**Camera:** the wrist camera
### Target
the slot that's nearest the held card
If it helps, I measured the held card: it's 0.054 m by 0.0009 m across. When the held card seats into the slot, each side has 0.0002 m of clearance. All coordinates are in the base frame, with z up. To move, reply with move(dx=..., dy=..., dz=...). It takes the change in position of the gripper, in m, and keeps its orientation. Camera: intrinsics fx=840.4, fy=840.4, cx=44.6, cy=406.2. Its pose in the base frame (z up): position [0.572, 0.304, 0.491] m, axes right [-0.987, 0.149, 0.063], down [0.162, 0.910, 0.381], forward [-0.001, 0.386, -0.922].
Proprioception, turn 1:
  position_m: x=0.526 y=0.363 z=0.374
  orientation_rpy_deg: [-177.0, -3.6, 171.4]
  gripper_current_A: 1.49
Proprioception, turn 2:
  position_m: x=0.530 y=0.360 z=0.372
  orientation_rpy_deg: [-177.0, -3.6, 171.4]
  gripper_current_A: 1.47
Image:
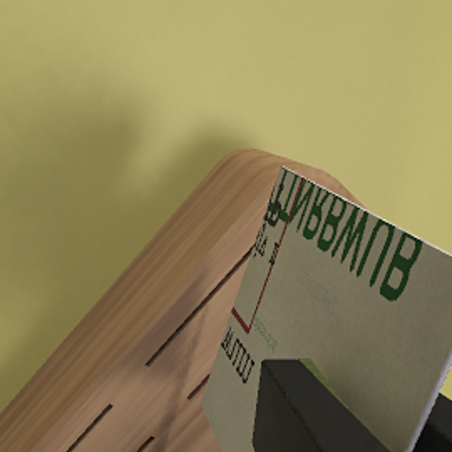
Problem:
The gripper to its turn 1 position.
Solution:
move(dx=-0.004, dy=0.003, dz=0.002)
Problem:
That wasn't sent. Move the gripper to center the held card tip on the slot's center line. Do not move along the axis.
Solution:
move(dx=0.000, dy=0.001, dz=0.000)
